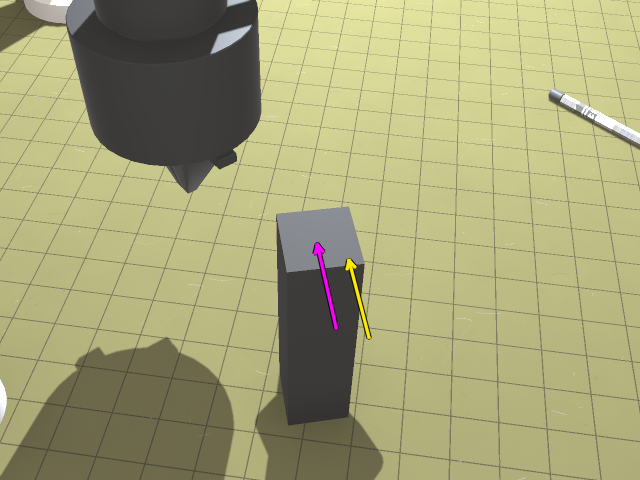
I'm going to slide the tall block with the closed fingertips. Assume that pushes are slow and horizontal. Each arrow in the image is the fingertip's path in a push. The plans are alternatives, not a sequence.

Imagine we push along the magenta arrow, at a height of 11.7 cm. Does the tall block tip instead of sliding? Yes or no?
Yes

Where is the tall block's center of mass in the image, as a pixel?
[315, 325]

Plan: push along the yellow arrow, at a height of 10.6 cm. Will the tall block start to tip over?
Yes.
